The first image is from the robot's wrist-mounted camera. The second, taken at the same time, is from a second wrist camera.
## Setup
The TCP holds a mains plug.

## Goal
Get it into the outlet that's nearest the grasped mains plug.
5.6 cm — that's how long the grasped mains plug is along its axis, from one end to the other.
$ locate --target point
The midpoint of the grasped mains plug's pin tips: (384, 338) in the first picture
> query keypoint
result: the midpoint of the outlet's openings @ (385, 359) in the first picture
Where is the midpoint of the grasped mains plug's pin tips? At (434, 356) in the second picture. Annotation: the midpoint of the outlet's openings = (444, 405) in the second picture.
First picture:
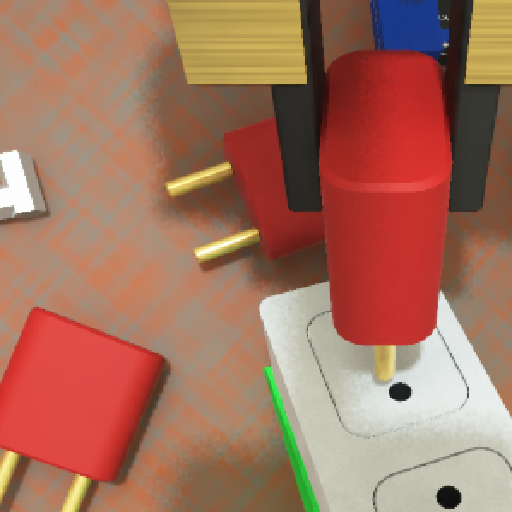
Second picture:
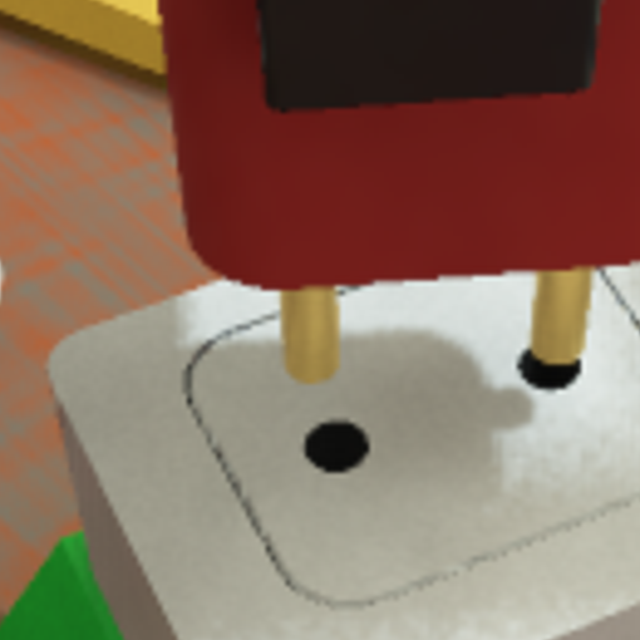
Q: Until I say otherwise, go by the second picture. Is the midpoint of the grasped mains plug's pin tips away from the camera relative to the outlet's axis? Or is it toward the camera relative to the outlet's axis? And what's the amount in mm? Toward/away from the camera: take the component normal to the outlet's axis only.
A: 0 mm

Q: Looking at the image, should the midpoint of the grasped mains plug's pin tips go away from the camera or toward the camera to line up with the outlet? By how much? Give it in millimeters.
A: 0 mm

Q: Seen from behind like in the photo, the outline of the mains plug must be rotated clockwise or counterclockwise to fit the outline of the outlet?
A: counterclockwise

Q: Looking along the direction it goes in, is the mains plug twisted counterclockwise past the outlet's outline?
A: No.
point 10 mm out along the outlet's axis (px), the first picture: (385, 331)
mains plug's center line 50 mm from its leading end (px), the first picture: (385, 142)
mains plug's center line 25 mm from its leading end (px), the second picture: (441, 116)
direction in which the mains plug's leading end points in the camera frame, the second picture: [0.00, 0.55, 0.84]
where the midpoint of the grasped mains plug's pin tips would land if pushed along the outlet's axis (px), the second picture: (433, 409)
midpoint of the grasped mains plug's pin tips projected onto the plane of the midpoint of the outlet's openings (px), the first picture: (384, 356)

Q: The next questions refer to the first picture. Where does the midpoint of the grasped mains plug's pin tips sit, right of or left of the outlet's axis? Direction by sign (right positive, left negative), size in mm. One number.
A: 0
